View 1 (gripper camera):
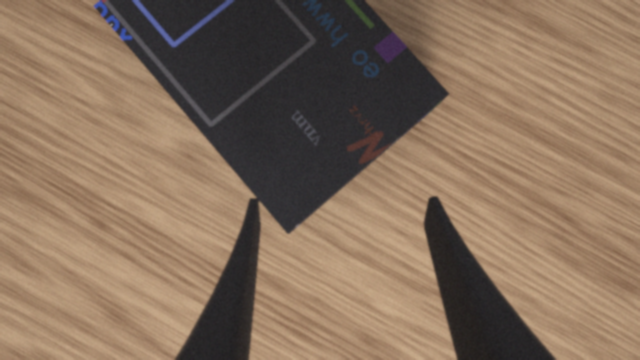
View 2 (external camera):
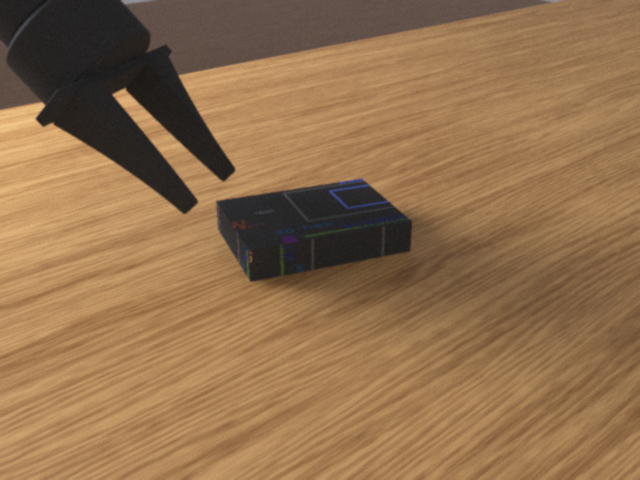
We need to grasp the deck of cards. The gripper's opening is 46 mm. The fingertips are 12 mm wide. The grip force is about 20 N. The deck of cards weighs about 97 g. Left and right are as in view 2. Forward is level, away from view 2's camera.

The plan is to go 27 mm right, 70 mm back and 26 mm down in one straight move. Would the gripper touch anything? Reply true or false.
true
